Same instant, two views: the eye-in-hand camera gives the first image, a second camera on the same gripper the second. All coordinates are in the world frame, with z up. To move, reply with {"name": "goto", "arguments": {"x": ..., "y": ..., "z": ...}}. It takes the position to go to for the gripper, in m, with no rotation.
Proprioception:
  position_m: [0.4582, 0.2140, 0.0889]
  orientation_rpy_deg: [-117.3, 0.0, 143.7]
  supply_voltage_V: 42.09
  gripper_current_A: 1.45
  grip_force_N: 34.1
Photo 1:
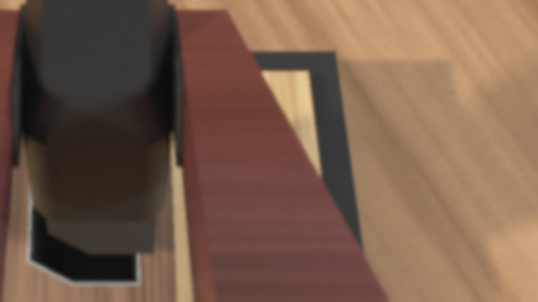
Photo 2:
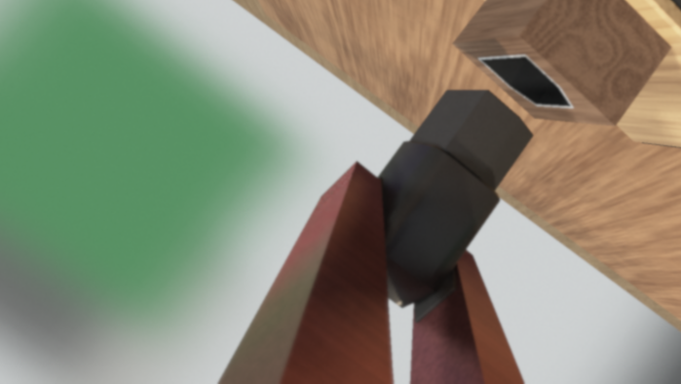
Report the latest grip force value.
34.1 N

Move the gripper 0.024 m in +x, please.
{"name": "goto", "arguments": {"x": 0.4822, "y": 0.2140, "z": 0.0889}}
